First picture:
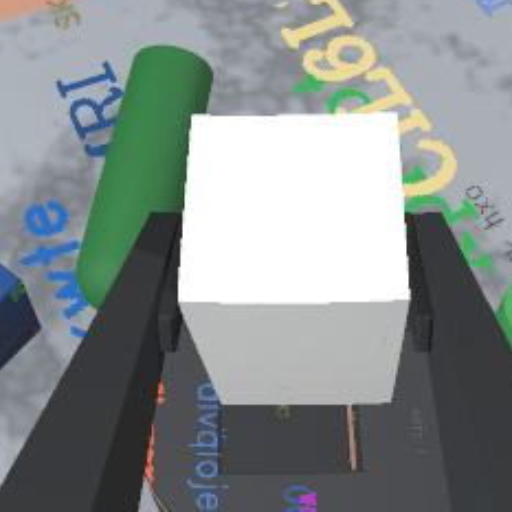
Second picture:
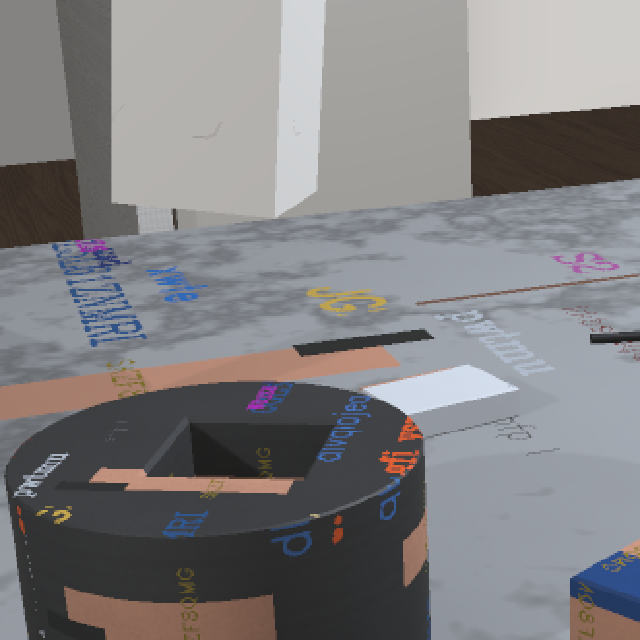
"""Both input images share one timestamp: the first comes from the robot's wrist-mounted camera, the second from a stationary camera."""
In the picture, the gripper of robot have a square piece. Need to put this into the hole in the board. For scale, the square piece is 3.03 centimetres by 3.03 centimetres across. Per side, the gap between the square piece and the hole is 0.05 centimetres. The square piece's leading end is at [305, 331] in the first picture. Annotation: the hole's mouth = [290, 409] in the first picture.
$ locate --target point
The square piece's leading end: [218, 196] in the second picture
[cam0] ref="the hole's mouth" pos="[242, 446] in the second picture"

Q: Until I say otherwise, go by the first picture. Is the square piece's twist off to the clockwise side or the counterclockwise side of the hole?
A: clockwise
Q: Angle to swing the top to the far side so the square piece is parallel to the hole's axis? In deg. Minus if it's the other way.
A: 4
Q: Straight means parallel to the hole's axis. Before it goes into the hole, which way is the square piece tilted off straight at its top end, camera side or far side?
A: Camera side
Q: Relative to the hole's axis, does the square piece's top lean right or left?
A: Left
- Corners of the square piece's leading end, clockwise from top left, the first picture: [227, 262], [383, 260], [390, 402], [221, 404]
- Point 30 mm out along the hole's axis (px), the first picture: [298, 371]
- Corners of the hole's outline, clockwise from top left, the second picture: [189, 417], [333, 420], [301, 478], [143, 474]
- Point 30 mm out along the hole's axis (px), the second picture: [229, 301]
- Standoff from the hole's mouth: 50.6 mm
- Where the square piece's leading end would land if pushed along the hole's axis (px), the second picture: [239, 448]
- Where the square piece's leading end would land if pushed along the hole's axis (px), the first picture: [290, 404]
